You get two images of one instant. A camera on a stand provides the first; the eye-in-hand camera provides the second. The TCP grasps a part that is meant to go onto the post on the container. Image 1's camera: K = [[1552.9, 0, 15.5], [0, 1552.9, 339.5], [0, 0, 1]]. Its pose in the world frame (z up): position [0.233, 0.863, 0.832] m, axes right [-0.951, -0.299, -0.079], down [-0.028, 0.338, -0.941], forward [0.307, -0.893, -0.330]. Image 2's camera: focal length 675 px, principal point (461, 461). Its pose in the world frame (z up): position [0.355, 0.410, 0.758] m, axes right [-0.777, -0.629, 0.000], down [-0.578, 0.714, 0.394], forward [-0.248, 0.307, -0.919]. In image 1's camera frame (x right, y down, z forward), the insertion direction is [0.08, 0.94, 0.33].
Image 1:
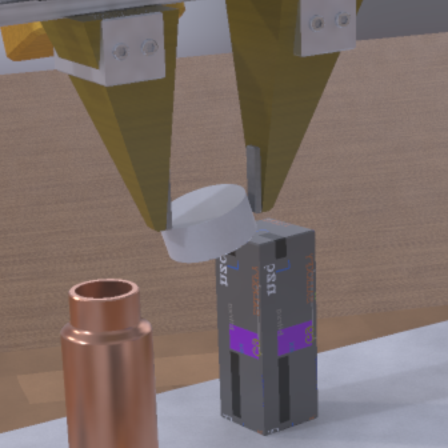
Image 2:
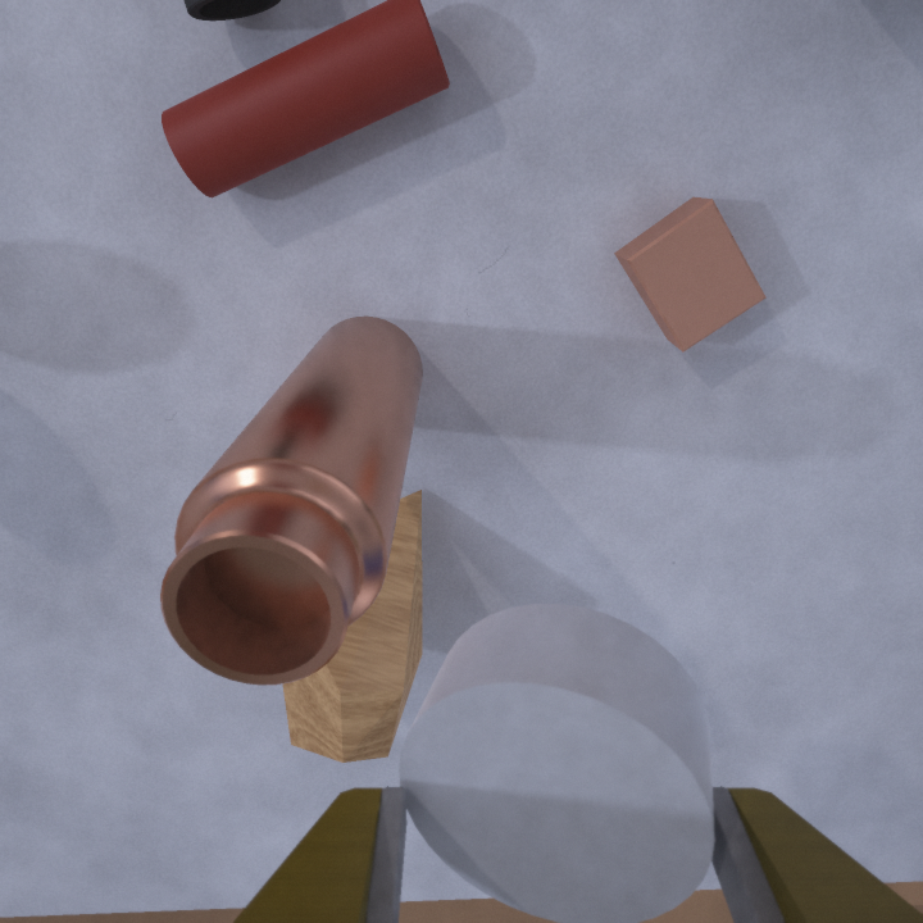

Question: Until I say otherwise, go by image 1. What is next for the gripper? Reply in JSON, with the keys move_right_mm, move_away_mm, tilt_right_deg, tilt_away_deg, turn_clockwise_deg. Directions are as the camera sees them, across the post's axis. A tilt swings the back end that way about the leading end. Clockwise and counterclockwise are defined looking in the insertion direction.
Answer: {"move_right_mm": -31.6, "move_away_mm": -9.7, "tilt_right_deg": 16, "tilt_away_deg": 7, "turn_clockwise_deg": 0}

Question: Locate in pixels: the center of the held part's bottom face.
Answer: (212, 240)

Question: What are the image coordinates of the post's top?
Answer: (103, 289)

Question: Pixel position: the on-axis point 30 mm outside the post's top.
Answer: (97, 186)

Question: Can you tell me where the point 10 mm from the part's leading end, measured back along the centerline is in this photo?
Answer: (202, 209)

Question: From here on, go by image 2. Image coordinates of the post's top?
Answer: (253, 614)

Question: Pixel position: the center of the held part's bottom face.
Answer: (567, 716)

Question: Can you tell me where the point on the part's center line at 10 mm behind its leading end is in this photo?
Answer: (548, 799)

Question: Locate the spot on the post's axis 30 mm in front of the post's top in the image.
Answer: (127, 884)

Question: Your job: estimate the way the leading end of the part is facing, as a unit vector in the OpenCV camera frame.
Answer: [0.29, -0.37, 0.88]

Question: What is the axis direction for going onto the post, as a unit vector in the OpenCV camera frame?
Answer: [0.00, -0.39, 0.92]

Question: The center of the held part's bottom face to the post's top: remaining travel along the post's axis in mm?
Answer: 9.7 mm

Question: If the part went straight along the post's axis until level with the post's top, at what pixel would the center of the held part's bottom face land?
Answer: (554, 651)

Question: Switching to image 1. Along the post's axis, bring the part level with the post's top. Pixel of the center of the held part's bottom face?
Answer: (214, 273)
